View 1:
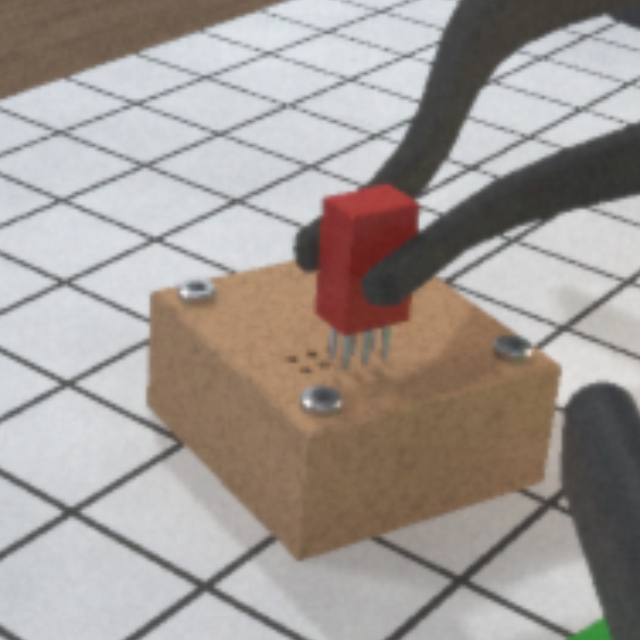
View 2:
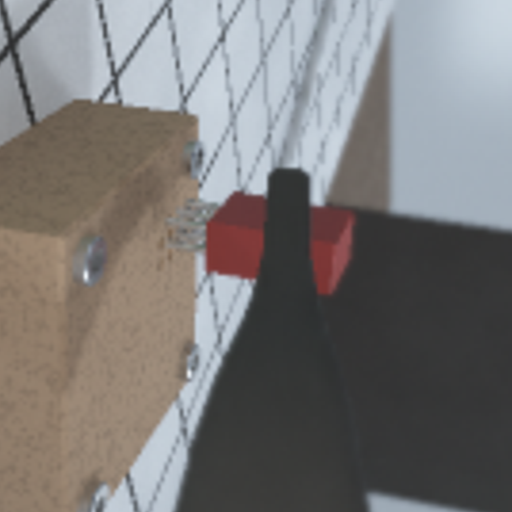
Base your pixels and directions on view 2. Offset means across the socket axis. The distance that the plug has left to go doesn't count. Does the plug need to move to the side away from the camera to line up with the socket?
Yes
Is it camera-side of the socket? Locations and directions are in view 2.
Yes.
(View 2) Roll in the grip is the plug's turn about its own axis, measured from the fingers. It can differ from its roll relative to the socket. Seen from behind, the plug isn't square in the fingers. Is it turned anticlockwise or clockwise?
clockwise
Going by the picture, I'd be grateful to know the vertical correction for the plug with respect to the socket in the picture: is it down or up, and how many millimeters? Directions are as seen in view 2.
Down, 3.4 mm
